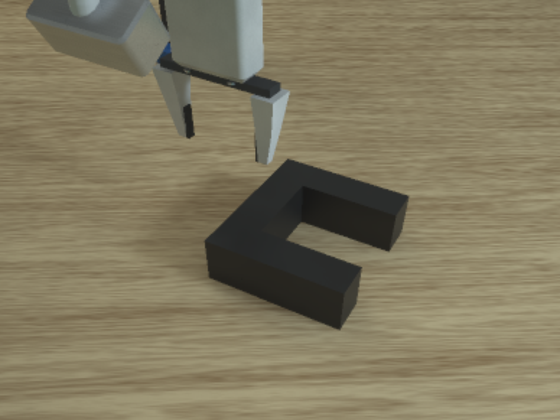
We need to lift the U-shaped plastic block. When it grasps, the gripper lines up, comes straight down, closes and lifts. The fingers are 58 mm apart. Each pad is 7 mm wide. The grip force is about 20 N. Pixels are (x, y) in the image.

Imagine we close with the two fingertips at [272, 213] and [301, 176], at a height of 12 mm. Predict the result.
A finger hits the U-shaped plastic block on the way in.
